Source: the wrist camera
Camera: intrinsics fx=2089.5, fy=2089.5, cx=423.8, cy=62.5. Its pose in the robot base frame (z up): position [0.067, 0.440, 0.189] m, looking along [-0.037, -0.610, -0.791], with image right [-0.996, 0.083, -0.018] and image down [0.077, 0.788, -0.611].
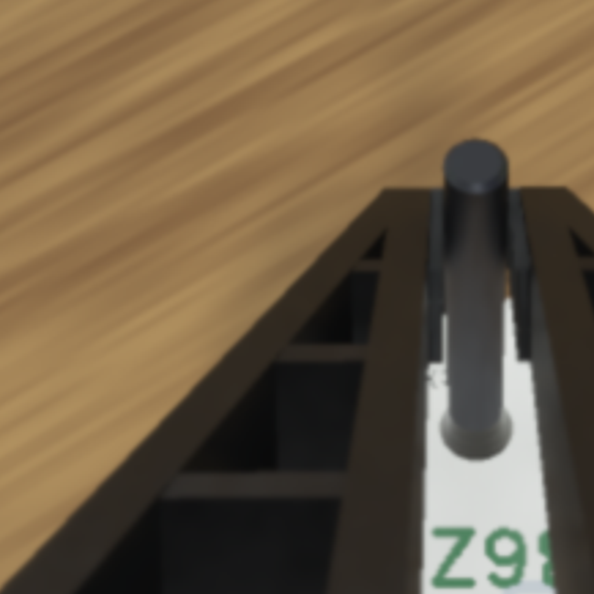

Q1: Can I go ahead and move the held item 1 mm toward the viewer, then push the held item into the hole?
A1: No. That move goes the wrong way. Move the held item 1 mm away from the viewer. Then guide it straight in.
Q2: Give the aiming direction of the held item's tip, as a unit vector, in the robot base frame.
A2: [0.00, -0.01, -1.00]
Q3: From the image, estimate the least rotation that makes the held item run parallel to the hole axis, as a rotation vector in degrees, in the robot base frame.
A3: [0, 0, 0]
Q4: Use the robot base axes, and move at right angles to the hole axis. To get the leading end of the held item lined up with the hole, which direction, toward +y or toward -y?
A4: -y
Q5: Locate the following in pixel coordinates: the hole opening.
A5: (476, 427)
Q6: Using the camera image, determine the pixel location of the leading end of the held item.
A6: (475, 409)
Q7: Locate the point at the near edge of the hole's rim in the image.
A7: (476, 461)
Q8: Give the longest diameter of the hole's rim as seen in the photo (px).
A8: 74
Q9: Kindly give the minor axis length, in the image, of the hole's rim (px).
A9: 66
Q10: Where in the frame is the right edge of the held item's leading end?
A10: (496, 409)
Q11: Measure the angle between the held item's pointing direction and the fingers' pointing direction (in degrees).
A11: 46.5
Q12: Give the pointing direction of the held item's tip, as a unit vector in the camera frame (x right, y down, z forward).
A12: [0.02, 0.61, 0.80]
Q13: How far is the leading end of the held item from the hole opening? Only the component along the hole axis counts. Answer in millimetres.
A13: 5 mm
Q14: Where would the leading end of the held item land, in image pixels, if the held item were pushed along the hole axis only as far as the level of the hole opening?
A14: (475, 434)
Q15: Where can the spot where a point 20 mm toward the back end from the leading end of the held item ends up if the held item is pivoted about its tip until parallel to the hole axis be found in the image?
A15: (475, 293)
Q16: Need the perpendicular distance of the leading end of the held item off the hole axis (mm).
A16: 1
